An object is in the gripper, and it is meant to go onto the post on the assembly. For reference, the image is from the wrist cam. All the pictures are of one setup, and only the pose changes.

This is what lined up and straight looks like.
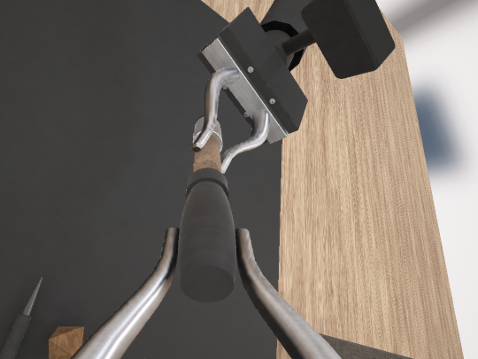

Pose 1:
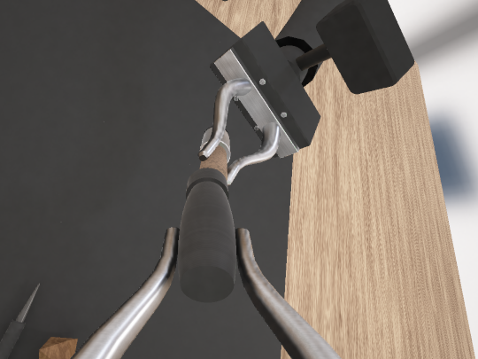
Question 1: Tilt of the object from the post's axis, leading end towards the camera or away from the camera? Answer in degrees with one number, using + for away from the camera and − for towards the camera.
-3
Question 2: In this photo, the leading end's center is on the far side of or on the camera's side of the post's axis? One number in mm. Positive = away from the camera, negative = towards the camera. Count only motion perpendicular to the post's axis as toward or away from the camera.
-1.3
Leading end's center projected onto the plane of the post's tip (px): (208, 177)
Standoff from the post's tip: 11.5 mm

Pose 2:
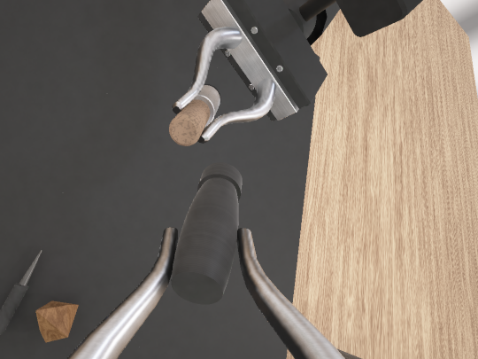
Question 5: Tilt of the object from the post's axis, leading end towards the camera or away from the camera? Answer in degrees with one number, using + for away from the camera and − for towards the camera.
-6
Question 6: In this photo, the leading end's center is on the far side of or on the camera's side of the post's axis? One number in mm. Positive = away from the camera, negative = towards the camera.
15.6
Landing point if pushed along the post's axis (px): (222, 173)
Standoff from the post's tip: 7.7 mm

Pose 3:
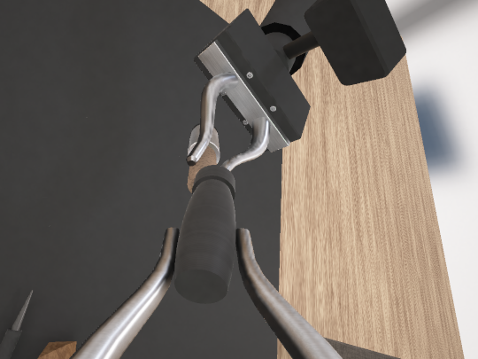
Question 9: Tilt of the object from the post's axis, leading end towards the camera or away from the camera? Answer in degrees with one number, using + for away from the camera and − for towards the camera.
-3
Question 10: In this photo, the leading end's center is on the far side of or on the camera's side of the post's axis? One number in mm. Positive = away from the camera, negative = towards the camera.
-4.5
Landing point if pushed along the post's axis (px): (214, 179)
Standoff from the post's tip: 3.4 mm

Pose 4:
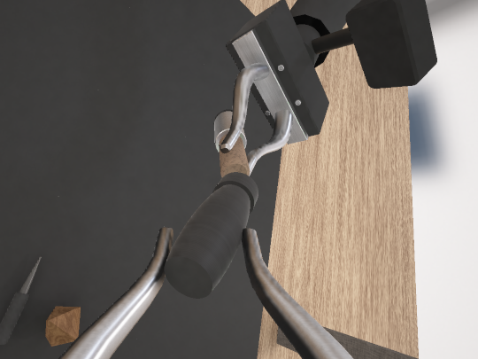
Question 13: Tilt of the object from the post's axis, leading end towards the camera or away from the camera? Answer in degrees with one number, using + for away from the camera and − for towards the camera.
10
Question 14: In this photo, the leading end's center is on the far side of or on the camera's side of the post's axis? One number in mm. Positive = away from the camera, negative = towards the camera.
0.0
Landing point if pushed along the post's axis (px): (235, 173)
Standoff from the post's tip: 18.4 mm

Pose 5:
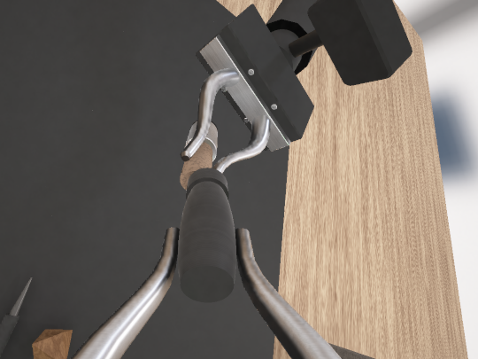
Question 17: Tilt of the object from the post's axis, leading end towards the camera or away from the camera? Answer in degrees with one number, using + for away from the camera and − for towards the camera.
1
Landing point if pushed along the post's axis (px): (207, 182)
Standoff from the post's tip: 3.0 mm

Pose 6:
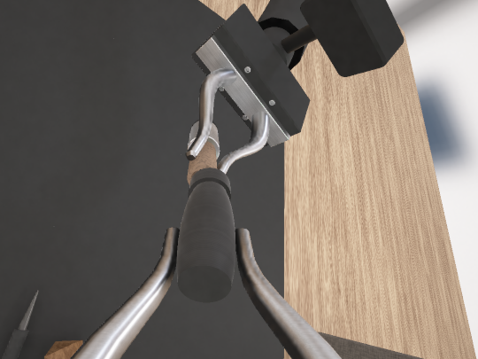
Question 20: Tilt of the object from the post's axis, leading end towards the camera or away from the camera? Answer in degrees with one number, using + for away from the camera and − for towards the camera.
0
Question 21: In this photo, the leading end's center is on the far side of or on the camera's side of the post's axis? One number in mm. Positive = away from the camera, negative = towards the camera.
0.4
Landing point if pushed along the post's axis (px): (209, 180)
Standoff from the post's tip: 5.5 mm

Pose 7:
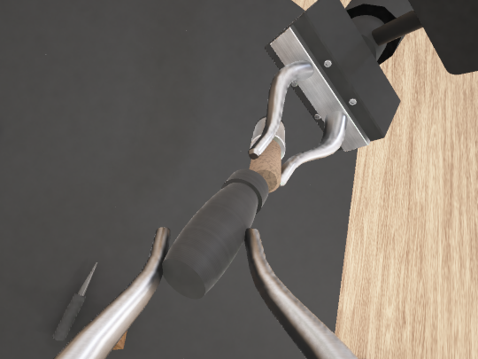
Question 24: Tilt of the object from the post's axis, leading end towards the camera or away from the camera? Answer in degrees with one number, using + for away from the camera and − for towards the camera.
-2
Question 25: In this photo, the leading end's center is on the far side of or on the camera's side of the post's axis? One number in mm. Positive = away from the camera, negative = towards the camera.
3.0
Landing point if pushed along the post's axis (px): (249, 183)
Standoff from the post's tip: 4.4 mm
